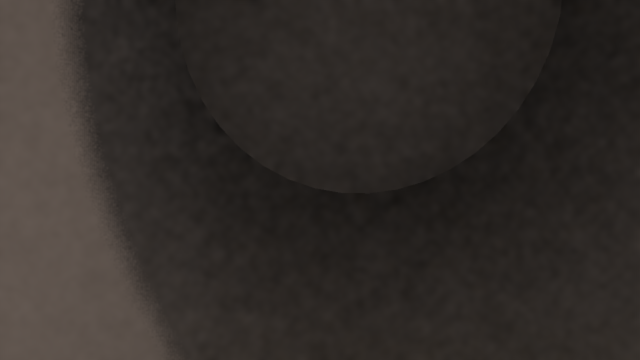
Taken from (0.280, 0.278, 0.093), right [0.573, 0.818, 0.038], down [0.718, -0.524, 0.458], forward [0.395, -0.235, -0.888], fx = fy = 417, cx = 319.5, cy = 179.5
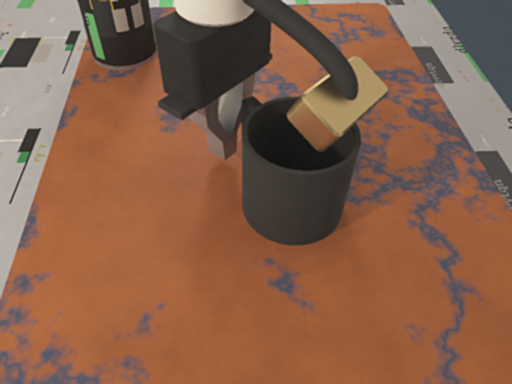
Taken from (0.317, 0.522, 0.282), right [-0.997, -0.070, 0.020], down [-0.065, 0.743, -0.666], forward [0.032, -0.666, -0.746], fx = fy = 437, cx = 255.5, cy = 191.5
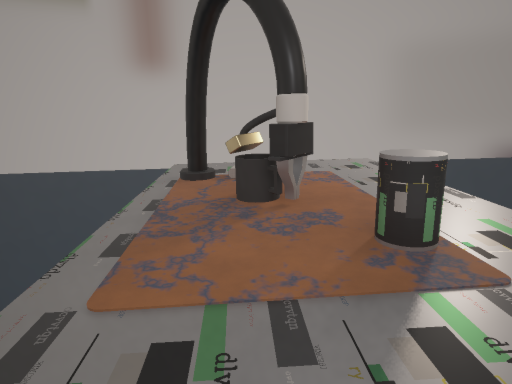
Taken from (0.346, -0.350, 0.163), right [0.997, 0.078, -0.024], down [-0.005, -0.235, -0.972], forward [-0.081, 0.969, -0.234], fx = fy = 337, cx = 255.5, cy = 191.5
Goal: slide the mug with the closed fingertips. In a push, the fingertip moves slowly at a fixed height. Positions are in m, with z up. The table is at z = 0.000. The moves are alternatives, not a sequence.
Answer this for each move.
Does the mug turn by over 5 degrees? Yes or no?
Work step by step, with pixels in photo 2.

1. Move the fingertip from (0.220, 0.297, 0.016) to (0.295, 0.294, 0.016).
Center of mass: (291, 173)
Path: (391, 212) to (296, 203)
Looking along the push, its line passes 0.016 m left of the center of mass.
Pushing on the left turns it clockwise.
Answer: Yes

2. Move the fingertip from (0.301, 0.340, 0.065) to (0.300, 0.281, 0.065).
Center of mass: (291, 173)
Path: (293, 207) to (295, 145)
Looking along the push, its line passes 0.001 m right of the center of mass.
That leaves almost no lever to turn it.
Answer: No

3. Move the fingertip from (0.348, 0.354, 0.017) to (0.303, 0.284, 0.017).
Center of mass: (291, 173)
Path: (221, 261) to (286, 191)
Looking along the push, its line passes 0.001 m right of the center of mass.
That leaves almost no lever to turn it.
Answer: No
